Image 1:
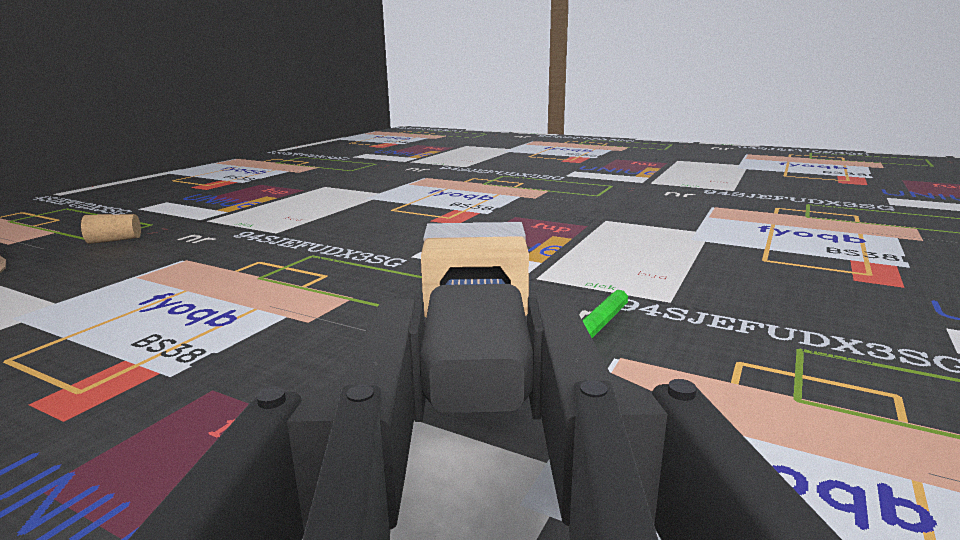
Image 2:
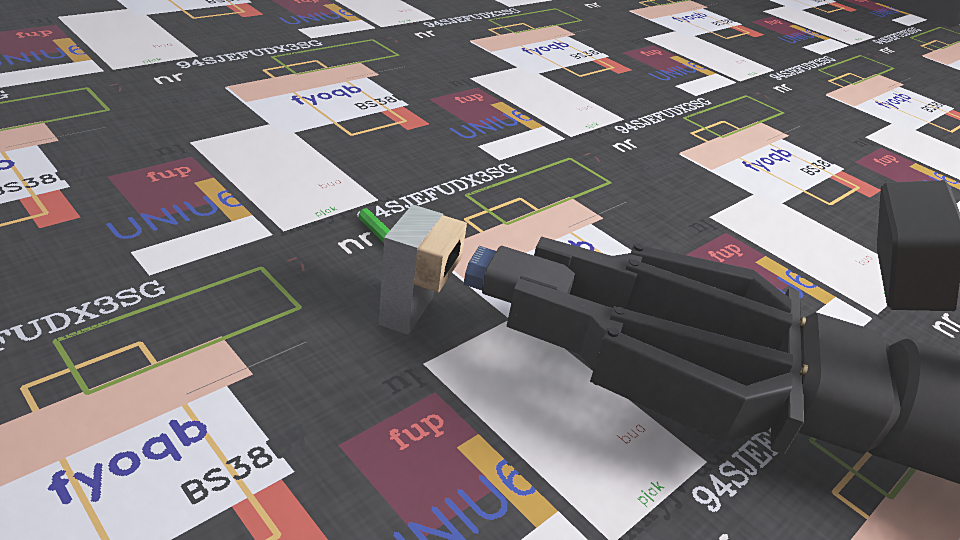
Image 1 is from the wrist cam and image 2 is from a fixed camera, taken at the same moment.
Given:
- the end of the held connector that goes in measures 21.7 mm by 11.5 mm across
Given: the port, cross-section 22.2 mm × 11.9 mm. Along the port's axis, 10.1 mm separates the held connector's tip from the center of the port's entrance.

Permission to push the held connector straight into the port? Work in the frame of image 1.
Yes. It's lined up and straight, so slide it straight in.
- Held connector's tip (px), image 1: [475, 297]
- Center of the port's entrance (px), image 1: [475, 284]
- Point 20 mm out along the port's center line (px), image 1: [475, 311]
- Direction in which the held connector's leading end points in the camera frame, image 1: [-0.01, -0.35, 0.93]
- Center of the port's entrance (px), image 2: [452, 257]
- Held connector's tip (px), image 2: [472, 263]
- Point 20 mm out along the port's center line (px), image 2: [491, 269]
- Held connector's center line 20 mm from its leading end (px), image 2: [511, 275]
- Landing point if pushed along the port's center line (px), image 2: [452, 256]
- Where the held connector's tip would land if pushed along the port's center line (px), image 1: [475, 284]
